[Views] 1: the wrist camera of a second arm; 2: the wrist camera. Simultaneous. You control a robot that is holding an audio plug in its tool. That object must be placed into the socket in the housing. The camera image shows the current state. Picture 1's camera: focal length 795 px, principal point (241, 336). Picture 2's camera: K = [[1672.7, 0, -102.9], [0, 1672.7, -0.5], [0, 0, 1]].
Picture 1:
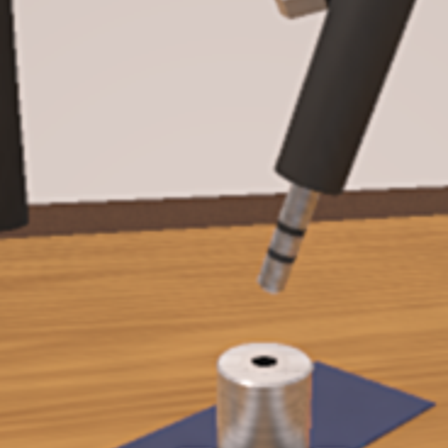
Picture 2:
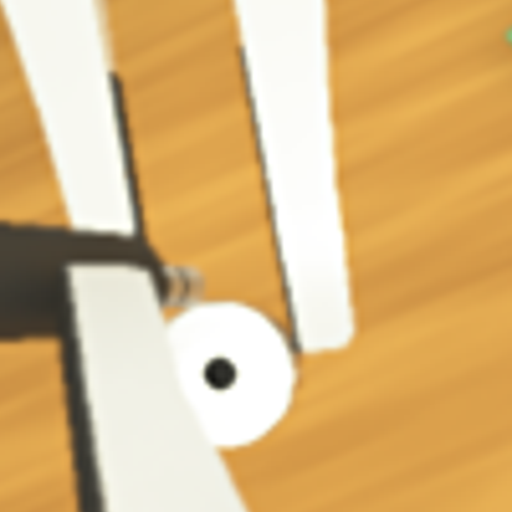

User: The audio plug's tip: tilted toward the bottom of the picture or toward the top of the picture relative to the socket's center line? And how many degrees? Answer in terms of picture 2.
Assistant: 0 deg

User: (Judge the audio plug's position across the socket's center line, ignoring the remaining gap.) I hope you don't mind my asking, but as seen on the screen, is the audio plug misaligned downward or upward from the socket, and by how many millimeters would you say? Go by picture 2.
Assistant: Upward, 7.7 mm

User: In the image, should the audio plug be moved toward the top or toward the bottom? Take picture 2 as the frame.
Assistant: Bottom
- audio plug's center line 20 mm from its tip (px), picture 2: (85, 283)
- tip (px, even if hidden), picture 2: (189, 286)

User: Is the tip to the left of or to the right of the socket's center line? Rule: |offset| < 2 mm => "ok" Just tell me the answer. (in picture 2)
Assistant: ok

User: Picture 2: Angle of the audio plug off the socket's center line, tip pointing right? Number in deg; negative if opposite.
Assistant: +18
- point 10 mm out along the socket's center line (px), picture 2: (211, 377)
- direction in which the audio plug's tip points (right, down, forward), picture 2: [0.54, 0.15, 0.83]
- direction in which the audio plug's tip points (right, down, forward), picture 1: [-0.30, 0.85, 0.43]
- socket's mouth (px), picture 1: (264, 361)
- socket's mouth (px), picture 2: (220, 373)
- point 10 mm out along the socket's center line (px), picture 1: (265, 293)
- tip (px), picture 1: (269, 288)
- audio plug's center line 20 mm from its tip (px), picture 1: (326, 129)
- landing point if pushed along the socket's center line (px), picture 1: (267, 388)
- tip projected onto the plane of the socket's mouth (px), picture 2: (202, 289)

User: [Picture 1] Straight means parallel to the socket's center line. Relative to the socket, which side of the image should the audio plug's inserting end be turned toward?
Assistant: Right

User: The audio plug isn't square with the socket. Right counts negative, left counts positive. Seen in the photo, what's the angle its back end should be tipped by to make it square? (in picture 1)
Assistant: 18°
